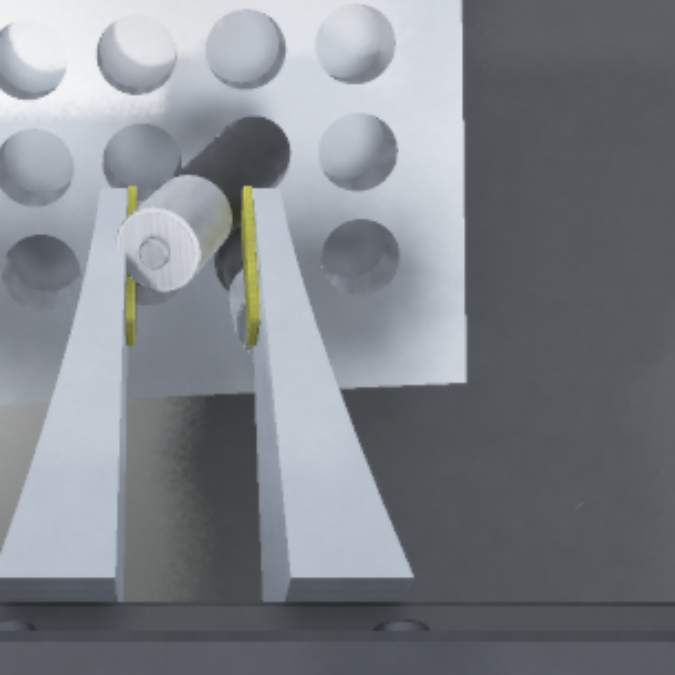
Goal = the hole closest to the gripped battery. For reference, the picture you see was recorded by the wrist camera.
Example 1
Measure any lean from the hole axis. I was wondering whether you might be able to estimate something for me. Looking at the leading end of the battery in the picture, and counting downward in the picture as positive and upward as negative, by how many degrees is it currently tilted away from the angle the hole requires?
-7°
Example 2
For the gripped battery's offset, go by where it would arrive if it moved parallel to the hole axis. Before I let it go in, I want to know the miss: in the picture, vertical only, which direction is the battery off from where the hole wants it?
Up
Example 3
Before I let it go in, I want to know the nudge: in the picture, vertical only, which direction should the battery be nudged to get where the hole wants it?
Down
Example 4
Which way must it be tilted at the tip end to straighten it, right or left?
left
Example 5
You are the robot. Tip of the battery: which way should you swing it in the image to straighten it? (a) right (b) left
b
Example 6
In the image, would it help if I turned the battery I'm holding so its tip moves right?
No
